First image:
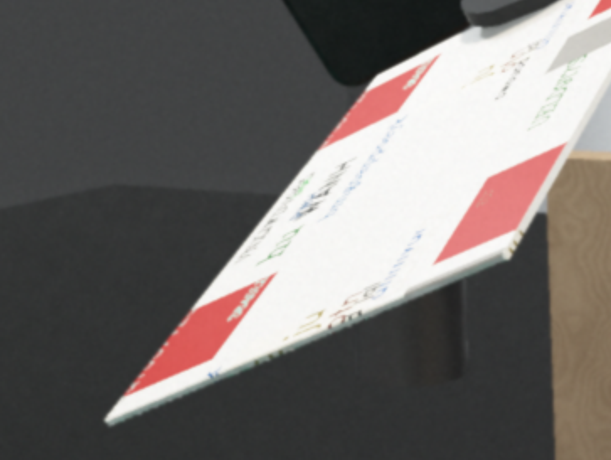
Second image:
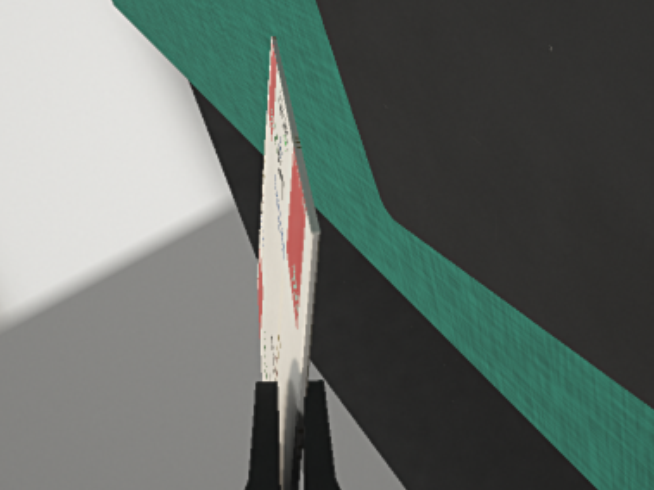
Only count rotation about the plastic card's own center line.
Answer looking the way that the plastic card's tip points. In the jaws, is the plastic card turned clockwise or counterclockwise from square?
clockwise
